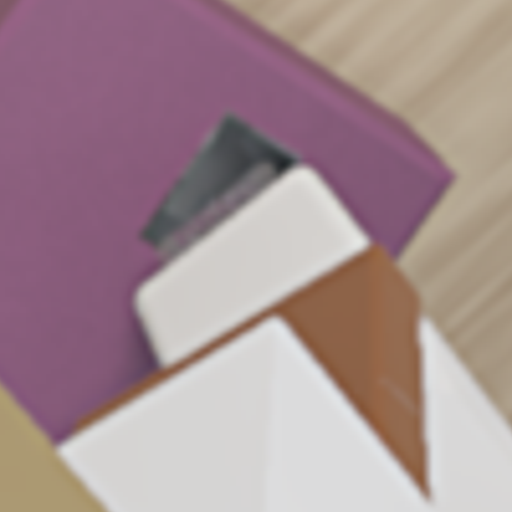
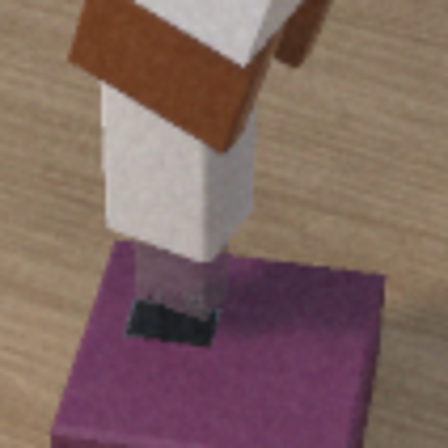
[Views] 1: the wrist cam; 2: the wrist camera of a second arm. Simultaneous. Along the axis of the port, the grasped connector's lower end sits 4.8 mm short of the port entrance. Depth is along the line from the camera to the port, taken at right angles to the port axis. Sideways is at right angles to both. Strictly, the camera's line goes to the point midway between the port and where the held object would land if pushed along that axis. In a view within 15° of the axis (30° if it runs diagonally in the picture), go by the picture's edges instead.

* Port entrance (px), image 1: (220, 197)
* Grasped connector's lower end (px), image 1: (233, 233)
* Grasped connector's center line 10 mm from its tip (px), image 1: (257, 273)
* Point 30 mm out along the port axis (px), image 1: (296, 322)
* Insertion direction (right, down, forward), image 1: [-0.28, -0.23, 0.93]
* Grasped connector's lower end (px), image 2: (181, 295)
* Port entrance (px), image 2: (172, 322)
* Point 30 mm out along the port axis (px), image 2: (169, 166)
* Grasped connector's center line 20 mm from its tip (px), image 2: (180, 191)
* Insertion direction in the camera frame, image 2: [-0.01, 0.74, 0.67]
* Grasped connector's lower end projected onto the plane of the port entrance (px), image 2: (182, 318)
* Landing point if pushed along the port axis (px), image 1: (222, 215)
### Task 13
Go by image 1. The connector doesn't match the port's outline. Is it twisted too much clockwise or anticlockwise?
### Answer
clockwise
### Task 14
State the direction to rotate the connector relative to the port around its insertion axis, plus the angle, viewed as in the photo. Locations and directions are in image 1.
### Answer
counterclockwise, 18°
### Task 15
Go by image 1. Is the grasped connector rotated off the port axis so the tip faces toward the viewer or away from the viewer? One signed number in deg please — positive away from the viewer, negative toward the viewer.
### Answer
0
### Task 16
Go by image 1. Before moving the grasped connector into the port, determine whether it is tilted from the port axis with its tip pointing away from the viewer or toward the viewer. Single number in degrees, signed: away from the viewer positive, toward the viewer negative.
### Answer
0
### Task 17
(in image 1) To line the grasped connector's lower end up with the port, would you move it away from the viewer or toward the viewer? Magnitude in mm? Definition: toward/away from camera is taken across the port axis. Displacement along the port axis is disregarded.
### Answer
1.5 mm toward
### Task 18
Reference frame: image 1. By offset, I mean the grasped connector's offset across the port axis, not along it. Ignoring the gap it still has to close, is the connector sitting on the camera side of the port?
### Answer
No
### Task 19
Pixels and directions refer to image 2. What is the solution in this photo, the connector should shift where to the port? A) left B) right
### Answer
A
